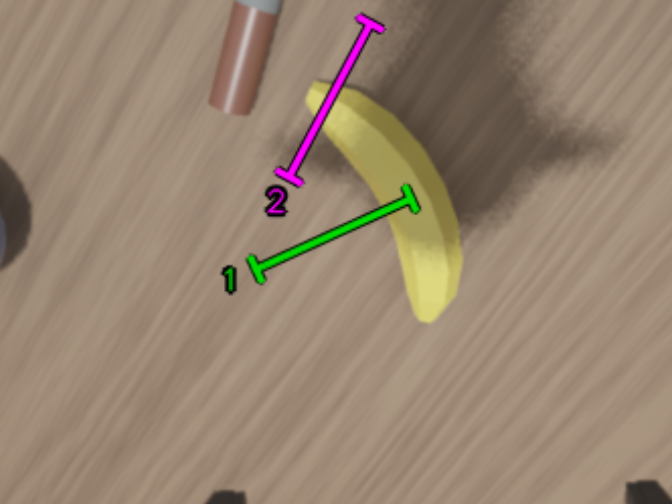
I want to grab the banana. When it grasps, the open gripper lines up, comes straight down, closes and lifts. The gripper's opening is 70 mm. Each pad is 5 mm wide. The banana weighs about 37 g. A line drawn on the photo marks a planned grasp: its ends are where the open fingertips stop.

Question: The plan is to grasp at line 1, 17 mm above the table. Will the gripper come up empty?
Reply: Yes
